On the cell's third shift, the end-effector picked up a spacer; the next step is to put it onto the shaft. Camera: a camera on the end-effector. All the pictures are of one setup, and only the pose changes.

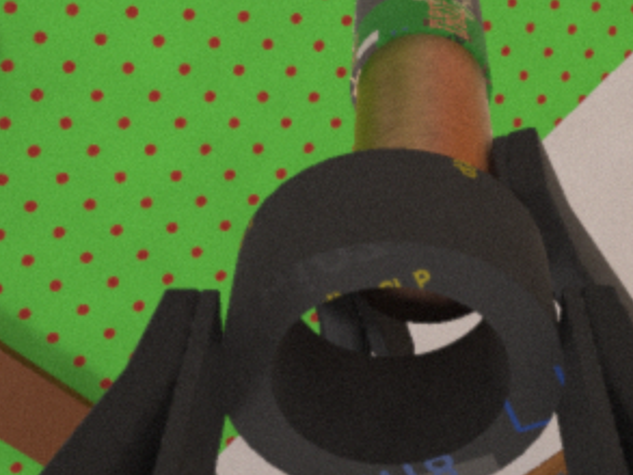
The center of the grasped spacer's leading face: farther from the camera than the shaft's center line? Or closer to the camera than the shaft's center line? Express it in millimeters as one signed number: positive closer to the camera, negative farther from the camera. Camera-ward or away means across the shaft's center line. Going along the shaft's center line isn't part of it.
-0.5
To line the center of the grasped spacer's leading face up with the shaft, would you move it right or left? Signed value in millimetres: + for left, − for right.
-5.2
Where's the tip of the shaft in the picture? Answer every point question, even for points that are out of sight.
(428, 261)
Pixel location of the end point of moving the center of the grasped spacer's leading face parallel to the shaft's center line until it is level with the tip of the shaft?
(392, 265)
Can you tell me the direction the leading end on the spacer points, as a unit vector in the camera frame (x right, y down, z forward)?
[-0.02, -0.48, 0.87]

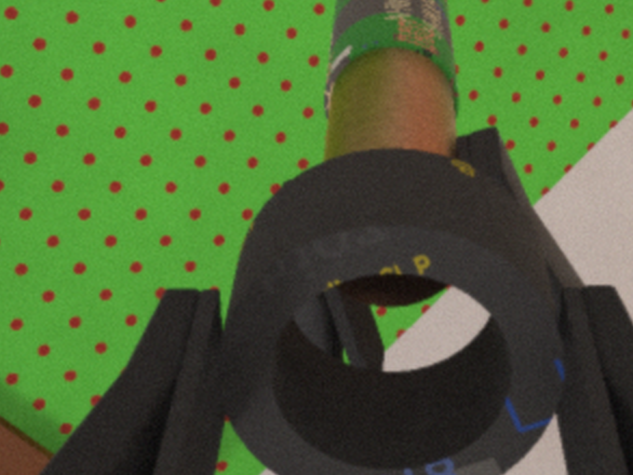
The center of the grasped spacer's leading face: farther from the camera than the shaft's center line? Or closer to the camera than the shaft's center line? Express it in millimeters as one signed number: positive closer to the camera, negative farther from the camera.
0.0
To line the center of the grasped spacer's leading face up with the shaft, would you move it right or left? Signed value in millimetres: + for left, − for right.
0.0
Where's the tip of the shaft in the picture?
(391, 243)
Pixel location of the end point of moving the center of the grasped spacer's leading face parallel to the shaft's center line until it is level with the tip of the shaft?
(391, 243)
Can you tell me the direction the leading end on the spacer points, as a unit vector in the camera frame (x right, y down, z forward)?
[-0.03, -0.39, 0.92]

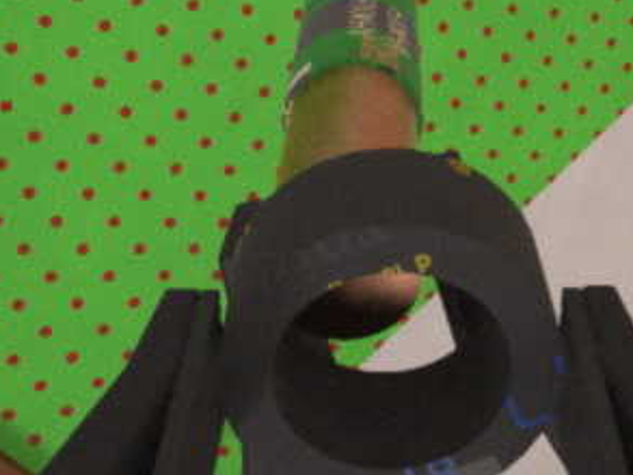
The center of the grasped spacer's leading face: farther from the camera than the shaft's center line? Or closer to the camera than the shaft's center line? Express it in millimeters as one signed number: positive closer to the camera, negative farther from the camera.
-0.1
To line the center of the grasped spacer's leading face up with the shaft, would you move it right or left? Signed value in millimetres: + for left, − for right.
6.4
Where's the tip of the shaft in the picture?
(342, 273)
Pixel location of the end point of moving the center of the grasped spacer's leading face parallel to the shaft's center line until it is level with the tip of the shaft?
(387, 275)
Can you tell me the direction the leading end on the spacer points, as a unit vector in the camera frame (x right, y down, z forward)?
[-0.07, -0.39, 0.92]

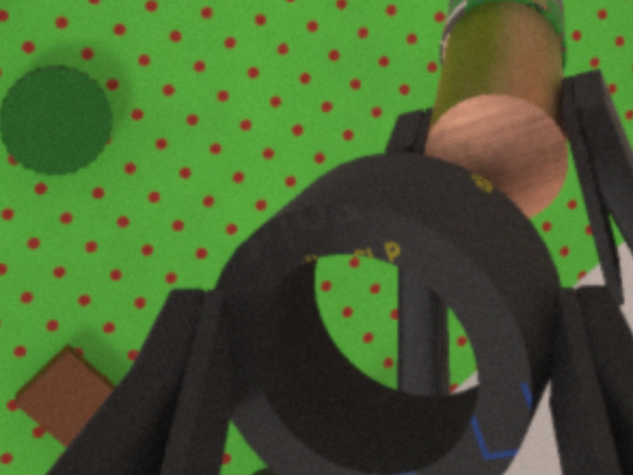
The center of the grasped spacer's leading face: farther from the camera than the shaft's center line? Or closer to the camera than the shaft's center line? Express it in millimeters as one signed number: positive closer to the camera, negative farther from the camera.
-9.4
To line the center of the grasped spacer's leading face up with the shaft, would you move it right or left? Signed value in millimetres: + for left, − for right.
-9.7
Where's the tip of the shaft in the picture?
(496, 161)
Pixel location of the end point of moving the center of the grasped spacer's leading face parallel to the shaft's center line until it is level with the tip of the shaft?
(429, 205)
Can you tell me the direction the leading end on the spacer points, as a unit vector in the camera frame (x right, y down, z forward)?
[0.31, -0.24, 0.92]

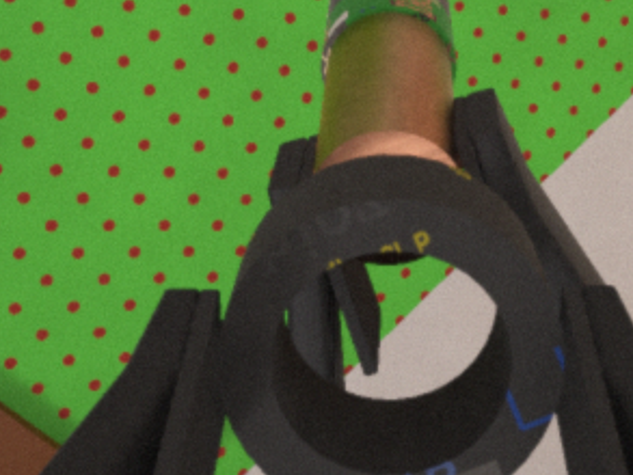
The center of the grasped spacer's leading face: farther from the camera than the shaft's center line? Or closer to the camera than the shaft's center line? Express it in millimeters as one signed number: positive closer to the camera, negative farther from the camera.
-8.9
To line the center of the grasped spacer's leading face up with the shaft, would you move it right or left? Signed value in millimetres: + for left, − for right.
0.4
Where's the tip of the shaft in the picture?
(388, 199)
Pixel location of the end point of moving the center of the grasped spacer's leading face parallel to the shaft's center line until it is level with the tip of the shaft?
(390, 250)
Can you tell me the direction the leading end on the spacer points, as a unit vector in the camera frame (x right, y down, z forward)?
[-0.04, -0.20, 0.98]

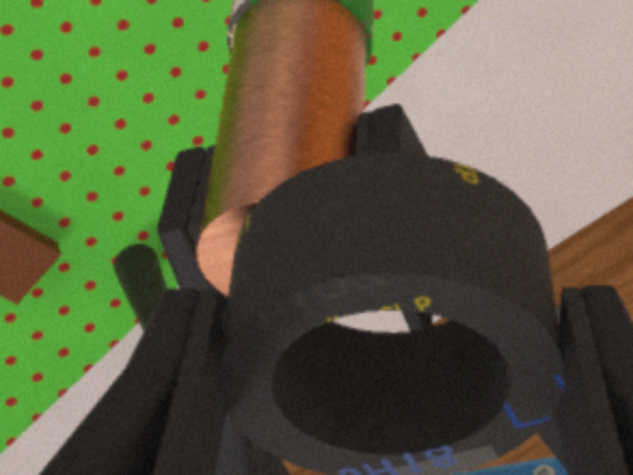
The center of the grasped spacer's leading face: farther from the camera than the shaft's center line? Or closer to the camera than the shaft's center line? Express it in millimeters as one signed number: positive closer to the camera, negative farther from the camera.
3.4
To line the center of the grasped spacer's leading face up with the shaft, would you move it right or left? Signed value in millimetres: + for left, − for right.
15.8
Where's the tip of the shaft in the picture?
(279, 257)
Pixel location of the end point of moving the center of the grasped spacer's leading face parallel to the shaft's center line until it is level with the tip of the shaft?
(391, 245)
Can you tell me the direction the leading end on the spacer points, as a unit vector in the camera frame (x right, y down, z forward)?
[-0.03, -0.63, 0.78]

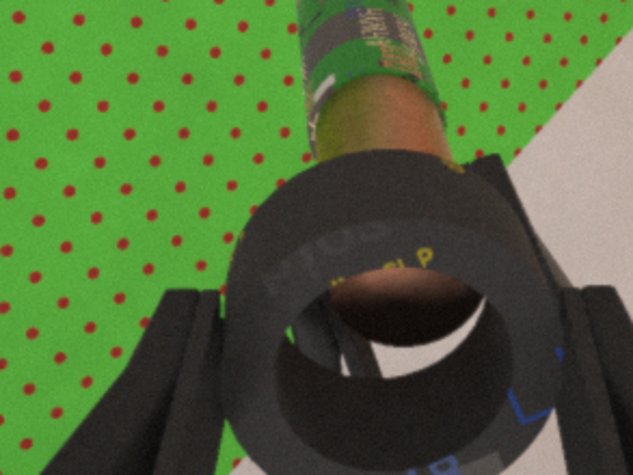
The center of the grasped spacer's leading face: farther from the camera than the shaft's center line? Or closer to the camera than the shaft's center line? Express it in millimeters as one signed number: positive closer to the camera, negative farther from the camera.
2.0
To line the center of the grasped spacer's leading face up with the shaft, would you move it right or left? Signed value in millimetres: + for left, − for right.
-4.1
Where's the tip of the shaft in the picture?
(410, 281)
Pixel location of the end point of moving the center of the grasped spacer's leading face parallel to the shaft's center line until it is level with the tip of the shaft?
(379, 276)
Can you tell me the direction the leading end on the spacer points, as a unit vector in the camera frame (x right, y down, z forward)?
[-0.12, -0.34, 0.93]

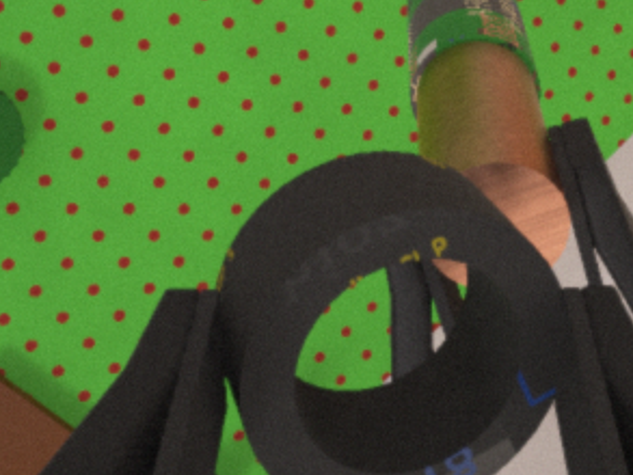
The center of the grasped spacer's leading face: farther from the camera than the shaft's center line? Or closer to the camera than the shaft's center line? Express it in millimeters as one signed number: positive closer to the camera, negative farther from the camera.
1.4
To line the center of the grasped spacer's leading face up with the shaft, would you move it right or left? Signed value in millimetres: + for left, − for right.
-19.7
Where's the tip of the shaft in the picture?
(496, 228)
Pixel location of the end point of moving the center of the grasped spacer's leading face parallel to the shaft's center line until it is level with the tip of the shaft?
(368, 228)
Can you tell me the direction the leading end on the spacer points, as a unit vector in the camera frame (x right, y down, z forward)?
[-0.33, -0.28, 0.90]
